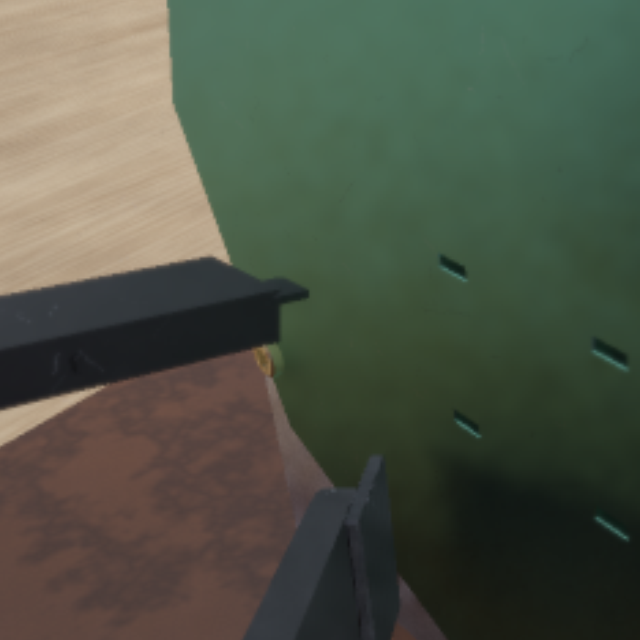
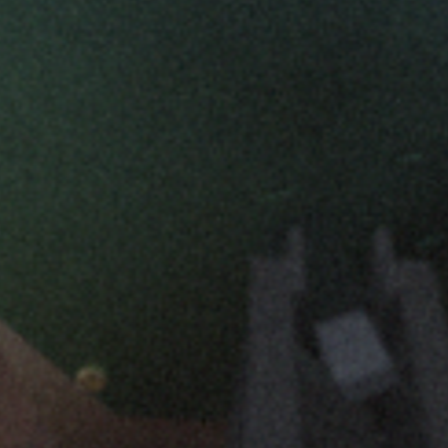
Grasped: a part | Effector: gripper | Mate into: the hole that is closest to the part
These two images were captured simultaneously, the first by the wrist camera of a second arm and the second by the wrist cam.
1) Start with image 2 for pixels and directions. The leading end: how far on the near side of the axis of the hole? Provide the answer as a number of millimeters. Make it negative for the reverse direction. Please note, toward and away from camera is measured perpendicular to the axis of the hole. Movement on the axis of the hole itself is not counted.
4.8
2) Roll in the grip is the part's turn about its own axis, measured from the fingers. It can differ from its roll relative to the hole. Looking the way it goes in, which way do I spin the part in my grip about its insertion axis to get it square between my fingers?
Clockwise
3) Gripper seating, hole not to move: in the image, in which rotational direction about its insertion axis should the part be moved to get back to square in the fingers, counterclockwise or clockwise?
Clockwise
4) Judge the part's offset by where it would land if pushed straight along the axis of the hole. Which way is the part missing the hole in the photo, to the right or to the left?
It's missing it to the right.
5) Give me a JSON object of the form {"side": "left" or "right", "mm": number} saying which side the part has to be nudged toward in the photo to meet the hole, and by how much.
{"side": "left", "mm": 1.4}
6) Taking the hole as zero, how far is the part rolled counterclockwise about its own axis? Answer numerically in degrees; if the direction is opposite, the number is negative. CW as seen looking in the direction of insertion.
-1
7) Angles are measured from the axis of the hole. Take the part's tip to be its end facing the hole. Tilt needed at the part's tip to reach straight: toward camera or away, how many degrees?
Toward, 11°
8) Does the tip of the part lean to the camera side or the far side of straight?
It leans to the far side, by 11°.
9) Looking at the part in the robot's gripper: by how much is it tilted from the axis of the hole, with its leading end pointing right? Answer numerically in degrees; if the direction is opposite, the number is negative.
-7
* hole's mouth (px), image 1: (452, 267)
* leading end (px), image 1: (296, 287)
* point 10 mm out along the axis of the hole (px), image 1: (367, 295)
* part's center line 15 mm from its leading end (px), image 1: (140, 320)
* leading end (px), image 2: (291, 220)
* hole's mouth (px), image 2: (279, 190)
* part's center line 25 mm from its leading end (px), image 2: (318, 279)
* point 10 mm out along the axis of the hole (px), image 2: (282, 219)
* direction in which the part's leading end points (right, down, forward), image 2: [-0.11, -0.33, 0.94]
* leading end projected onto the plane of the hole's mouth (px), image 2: (285, 167)
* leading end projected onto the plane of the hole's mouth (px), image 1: (461, 233)
